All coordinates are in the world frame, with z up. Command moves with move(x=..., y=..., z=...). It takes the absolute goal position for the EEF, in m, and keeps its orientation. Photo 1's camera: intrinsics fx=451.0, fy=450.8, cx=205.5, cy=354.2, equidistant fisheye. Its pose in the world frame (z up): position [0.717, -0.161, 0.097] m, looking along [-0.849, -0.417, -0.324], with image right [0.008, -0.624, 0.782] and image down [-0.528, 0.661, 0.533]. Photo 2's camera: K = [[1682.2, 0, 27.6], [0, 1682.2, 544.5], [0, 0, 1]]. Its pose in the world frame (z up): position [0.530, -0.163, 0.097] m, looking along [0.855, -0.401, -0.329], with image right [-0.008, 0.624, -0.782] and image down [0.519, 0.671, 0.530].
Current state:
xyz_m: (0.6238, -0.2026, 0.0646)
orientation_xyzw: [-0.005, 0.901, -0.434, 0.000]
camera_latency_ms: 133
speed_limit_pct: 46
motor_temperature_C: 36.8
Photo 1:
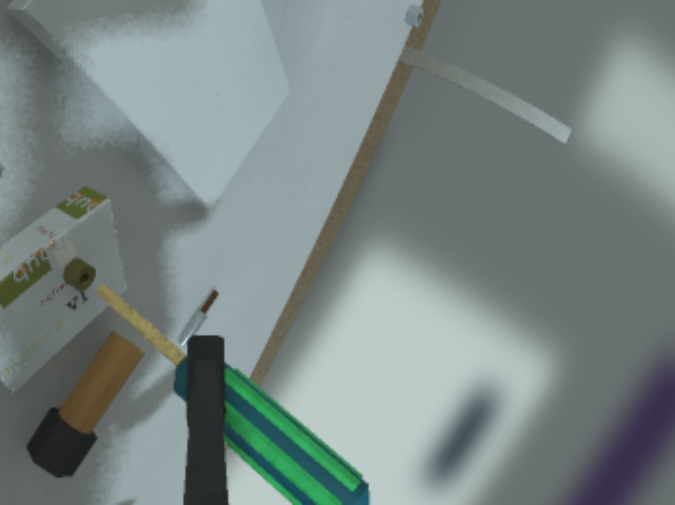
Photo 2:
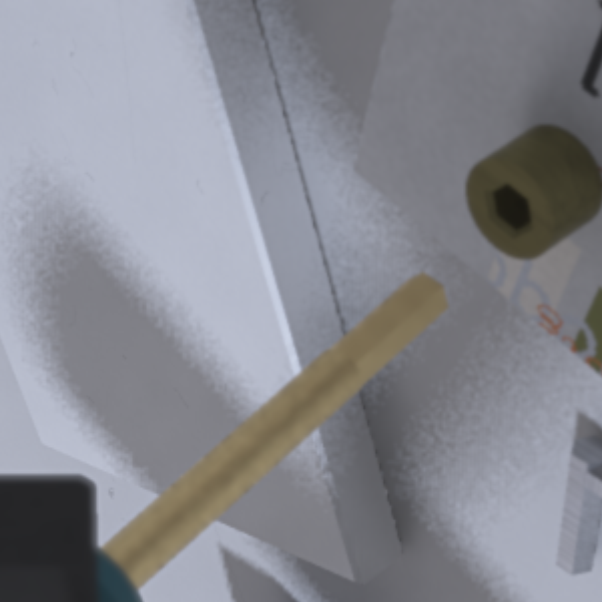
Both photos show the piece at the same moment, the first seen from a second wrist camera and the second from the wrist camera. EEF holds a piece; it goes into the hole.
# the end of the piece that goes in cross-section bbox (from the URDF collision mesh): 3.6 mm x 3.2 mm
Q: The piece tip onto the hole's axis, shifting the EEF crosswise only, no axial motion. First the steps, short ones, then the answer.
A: Now at (0.6238, -0.2026, 0.0646)
Move by (-0.0023, -0.0008, 0.0000)
x: 0.6238 - 0.0023 = 0.6215
y: -0.2026 - 0.0008 = -0.2034
z: 0.0646 + 0.0000 = 0.0646
=> move(x=0.6215, y=-0.2034, z=0.0646)
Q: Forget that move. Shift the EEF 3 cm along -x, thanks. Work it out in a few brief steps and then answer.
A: Now at (0.6238, -0.2026, 0.0646)
Move by (-0.0300, 0.0000, 0.0000)
x: 0.6238 - 0.0300 = 0.5938
y: -0.2026 + 0.0000 = -0.2026
z: 0.0646 + 0.0000 = 0.0646
=> move(x=0.5938, y=-0.2026, z=0.0646)
